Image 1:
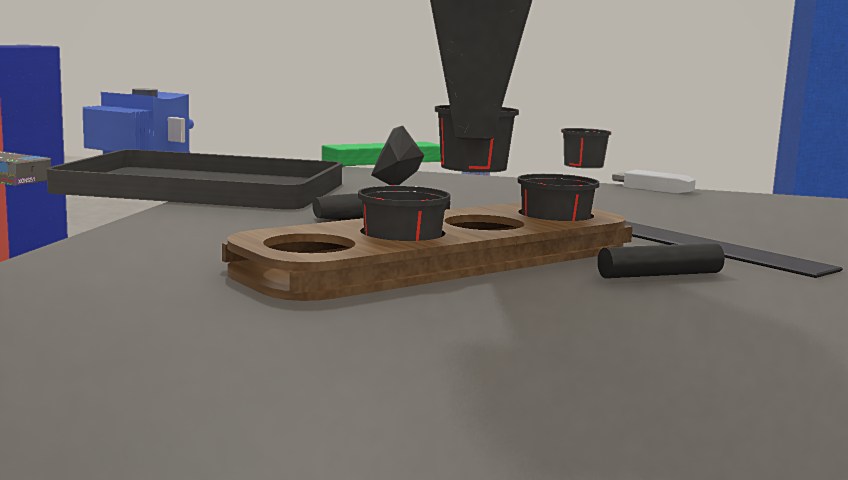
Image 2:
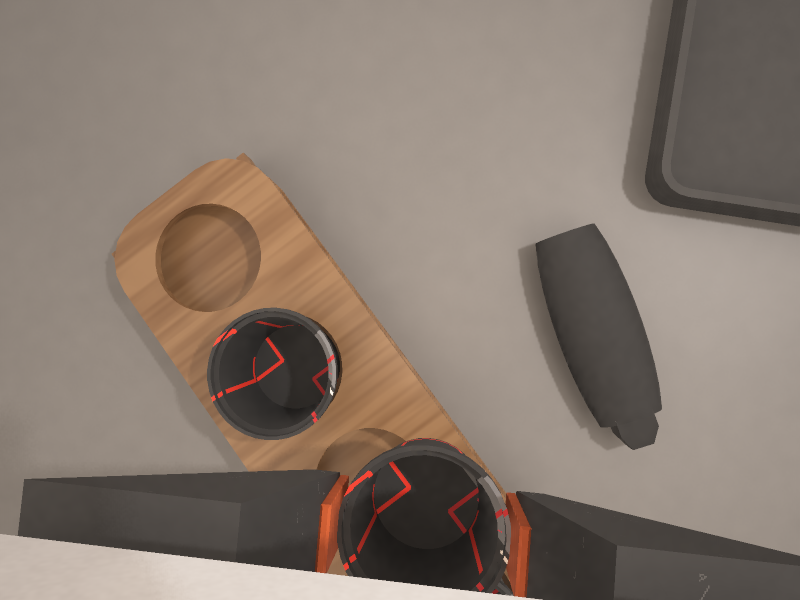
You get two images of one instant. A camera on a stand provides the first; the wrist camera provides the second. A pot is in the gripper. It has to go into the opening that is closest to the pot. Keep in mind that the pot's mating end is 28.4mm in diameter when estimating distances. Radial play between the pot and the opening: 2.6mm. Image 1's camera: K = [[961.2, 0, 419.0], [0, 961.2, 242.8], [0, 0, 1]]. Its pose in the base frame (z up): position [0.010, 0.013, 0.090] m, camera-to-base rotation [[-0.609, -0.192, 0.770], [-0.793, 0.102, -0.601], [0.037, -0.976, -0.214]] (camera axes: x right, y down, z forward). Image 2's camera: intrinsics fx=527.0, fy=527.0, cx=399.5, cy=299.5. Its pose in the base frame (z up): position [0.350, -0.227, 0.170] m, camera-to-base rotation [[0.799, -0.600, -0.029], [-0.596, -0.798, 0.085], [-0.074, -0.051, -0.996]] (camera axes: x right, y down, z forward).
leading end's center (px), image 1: [473, 167]
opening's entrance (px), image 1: [484, 222]
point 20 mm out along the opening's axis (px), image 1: [486, 174]
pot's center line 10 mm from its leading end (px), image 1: [475, 144]
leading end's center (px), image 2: [426, 494]
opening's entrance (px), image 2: [370, 485]
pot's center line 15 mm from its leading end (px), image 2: [424, 515]
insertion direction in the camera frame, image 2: [0.07, 0.05, 1.00]
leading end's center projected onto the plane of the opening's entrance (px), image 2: [427, 472]
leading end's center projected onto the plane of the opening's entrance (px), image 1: [471, 214]
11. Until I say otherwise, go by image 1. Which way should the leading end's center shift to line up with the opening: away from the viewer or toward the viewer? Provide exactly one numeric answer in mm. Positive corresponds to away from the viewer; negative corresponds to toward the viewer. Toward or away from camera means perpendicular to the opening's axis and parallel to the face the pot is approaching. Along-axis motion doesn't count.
-16
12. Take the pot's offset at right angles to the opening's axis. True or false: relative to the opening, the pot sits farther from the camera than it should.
True
